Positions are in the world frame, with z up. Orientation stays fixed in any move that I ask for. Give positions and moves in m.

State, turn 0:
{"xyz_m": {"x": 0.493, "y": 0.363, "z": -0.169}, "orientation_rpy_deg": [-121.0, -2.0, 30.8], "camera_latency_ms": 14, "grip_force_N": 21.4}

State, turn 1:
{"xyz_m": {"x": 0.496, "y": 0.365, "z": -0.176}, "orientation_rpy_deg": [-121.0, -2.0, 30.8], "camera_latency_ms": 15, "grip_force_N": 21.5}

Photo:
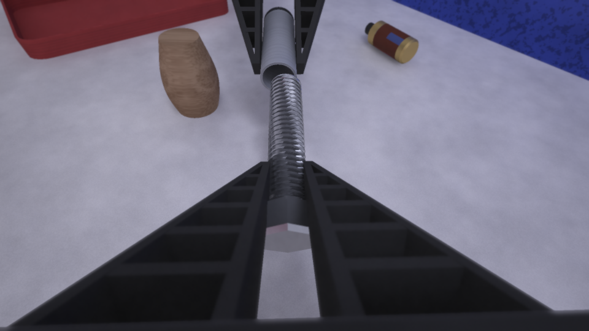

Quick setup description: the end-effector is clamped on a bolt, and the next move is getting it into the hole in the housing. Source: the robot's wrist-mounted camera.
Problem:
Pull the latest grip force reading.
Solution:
21.5 N
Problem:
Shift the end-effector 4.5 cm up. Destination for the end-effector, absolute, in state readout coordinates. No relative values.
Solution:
{"x": 0.496, "y": 0.365, "z": -0.131}
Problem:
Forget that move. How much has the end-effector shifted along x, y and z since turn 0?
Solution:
{"x": 0.003, "y": 0.002, "z": -0.007}
